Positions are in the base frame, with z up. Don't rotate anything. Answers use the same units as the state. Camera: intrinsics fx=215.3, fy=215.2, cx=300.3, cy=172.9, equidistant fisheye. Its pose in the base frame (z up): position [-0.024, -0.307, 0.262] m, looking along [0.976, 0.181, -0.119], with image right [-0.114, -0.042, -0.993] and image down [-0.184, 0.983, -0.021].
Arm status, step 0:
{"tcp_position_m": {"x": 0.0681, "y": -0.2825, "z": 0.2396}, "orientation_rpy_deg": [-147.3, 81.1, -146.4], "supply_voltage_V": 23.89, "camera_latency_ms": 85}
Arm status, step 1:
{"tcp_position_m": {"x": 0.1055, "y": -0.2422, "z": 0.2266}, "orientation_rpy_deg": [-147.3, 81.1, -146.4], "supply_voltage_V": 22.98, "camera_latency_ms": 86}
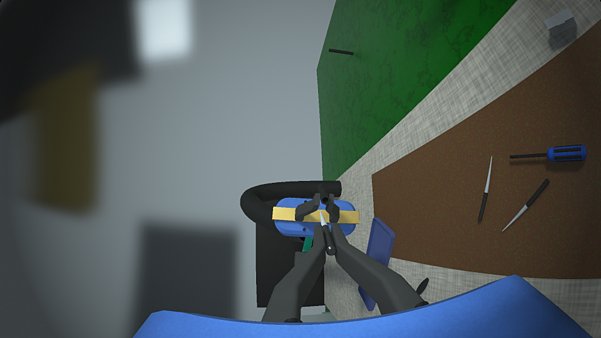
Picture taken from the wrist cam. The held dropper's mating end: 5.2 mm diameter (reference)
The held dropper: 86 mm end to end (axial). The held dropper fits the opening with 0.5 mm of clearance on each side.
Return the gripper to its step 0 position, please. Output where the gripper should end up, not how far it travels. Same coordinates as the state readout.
{"x": 0.0681, "y": -0.2825, "z": 0.2396}
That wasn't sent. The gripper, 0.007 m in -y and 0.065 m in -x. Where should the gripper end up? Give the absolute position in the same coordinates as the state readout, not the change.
{"x": 0.0405, "y": -0.2492, "z": 0.2266}
